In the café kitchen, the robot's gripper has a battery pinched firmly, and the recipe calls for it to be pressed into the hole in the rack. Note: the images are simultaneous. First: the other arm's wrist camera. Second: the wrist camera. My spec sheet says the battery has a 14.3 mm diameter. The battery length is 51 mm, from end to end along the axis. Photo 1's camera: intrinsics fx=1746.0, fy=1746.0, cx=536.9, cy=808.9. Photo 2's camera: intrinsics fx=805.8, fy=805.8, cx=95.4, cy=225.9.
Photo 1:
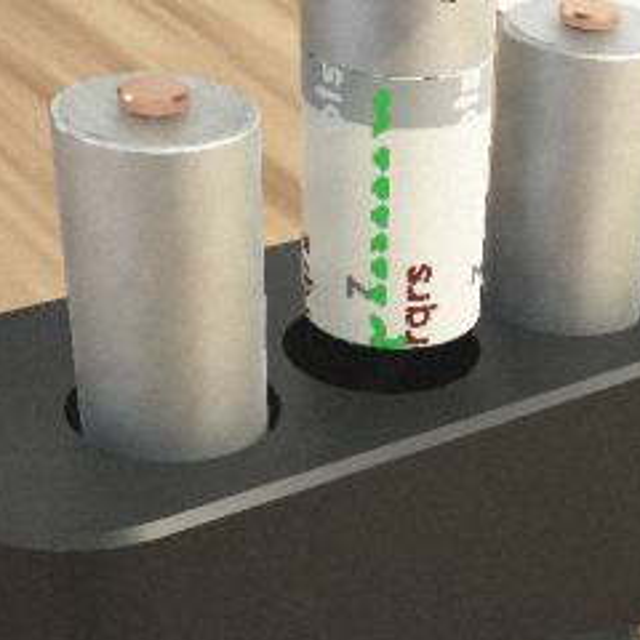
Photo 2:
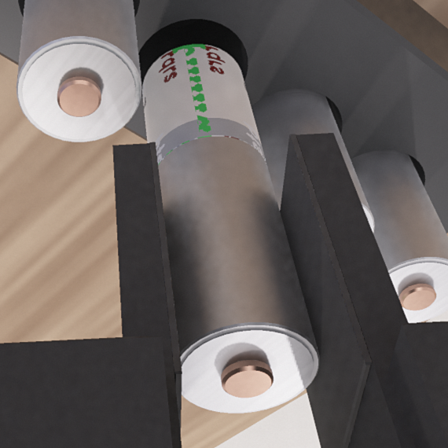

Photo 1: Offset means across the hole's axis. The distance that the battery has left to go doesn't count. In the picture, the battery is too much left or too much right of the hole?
Too much right
